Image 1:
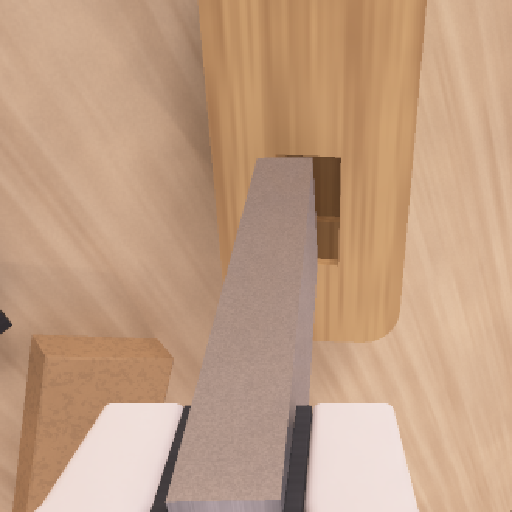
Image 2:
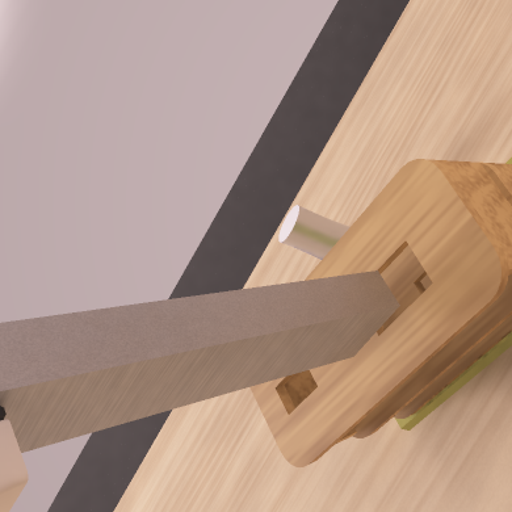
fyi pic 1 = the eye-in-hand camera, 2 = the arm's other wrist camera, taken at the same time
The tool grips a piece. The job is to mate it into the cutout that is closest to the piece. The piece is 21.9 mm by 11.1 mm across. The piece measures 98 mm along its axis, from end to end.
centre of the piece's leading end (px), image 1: (288, 211)
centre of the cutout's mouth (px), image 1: (308, 212)
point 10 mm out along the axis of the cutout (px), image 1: (305, 231)
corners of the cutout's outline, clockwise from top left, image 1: (275, 154), (341, 157), (338, 265), (279, 263)
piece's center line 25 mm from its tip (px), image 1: (281, 265)
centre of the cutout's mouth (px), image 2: (392, 288)
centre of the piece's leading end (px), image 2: (365, 314)
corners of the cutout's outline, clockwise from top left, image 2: (405, 240), (432, 283), (378, 336), (354, 294)
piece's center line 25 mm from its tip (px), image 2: (283, 332)
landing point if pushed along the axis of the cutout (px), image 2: (390, 308)
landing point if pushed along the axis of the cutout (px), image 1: (292, 194)
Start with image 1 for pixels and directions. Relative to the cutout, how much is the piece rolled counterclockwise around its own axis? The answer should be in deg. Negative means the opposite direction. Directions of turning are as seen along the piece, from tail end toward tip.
2.7
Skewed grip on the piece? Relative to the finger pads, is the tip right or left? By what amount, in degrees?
1.4° left
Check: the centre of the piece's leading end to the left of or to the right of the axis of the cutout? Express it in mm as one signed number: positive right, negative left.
-4.2
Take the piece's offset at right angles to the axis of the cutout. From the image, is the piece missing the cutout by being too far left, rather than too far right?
Yes
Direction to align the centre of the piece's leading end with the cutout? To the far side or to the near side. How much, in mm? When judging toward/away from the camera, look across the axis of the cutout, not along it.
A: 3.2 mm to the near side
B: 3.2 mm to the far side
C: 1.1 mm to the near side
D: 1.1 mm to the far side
B
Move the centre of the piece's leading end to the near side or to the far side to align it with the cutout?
far side
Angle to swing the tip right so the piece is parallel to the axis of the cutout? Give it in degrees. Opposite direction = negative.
1.3
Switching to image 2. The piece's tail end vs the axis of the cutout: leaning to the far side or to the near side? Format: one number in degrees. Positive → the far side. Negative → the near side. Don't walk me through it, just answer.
0.6
